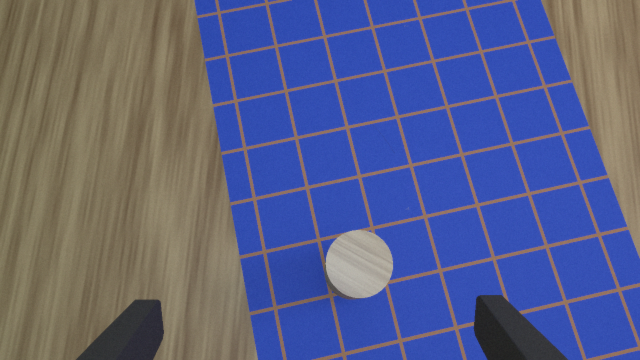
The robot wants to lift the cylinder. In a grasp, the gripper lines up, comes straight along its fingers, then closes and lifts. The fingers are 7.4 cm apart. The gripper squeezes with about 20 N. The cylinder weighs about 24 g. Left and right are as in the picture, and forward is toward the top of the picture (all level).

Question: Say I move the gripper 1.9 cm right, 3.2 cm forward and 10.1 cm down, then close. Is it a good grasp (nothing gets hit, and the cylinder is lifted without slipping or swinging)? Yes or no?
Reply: No

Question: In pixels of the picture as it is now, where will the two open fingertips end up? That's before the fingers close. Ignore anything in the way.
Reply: [279, 238] and [442, 236]

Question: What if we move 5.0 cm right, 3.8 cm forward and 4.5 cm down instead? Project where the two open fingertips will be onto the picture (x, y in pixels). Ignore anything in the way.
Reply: [355, 200] and [568, 198]

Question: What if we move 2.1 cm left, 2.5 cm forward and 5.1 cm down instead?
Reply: [152, 239] and [363, 236]

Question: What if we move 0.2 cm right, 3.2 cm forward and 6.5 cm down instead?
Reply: [227, 225] and [421, 223]

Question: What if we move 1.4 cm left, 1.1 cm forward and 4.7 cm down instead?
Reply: [166, 280] and [387, 278]

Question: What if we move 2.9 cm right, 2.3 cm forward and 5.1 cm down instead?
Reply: [296, 244] and [507, 241]
